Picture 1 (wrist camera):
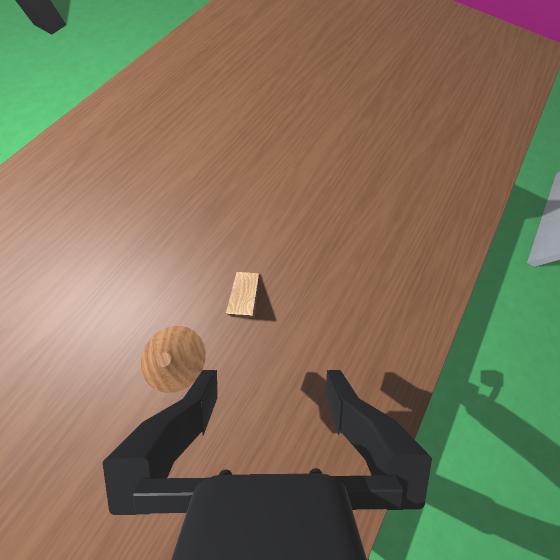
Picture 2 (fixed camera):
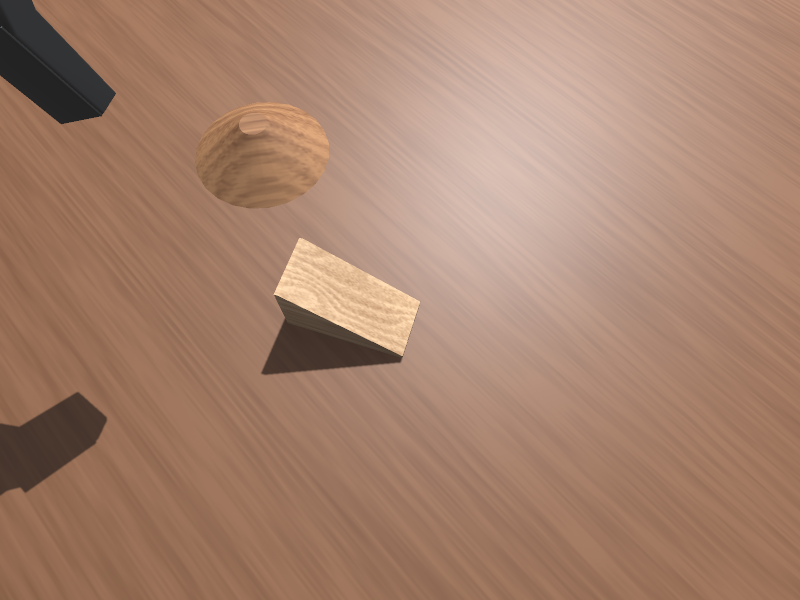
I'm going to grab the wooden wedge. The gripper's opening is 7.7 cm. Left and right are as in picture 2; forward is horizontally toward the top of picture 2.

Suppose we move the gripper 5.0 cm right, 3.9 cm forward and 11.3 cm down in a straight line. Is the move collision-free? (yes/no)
no
